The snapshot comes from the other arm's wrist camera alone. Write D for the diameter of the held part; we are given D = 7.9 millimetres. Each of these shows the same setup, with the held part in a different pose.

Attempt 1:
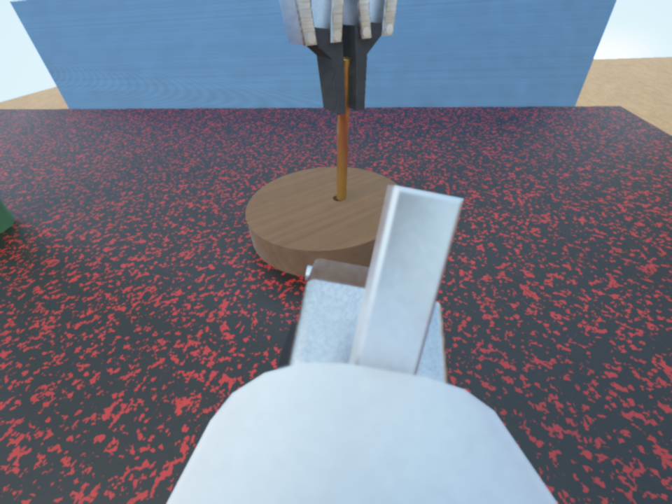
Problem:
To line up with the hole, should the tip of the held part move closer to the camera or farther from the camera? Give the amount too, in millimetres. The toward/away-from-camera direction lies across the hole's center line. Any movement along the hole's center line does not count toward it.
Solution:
1.2 mm farther

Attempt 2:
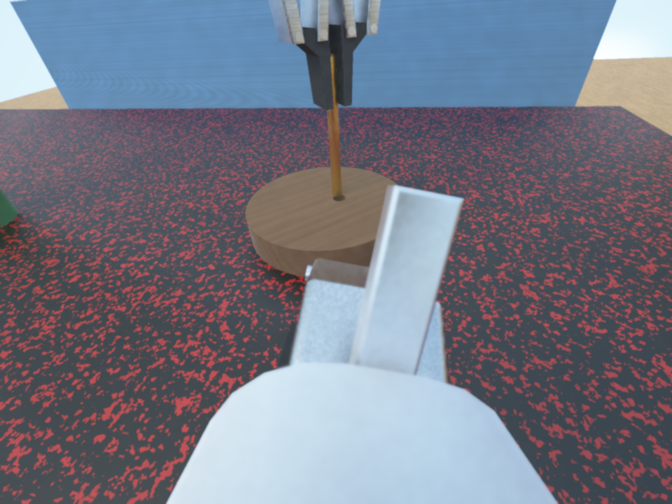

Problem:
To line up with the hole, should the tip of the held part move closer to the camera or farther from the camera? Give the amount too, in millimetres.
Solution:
6.4 mm closer

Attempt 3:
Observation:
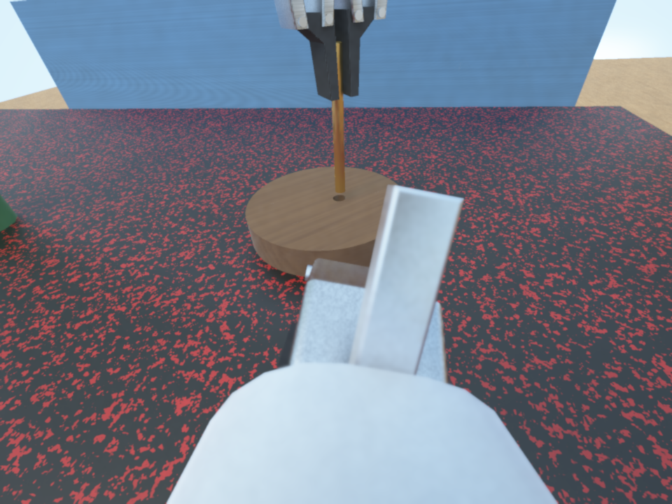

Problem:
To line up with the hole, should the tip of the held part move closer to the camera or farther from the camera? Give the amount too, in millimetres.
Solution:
2.2 mm farther
